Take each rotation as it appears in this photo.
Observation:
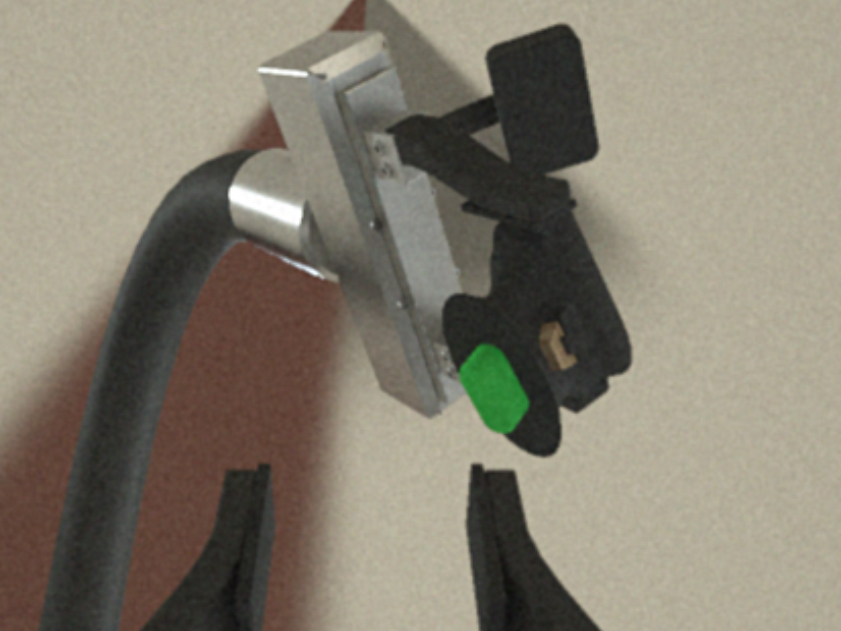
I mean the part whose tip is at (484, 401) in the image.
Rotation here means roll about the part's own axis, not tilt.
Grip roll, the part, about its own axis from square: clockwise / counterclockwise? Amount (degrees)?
Counterclockwise, 14 deg
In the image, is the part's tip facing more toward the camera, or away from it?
Toward
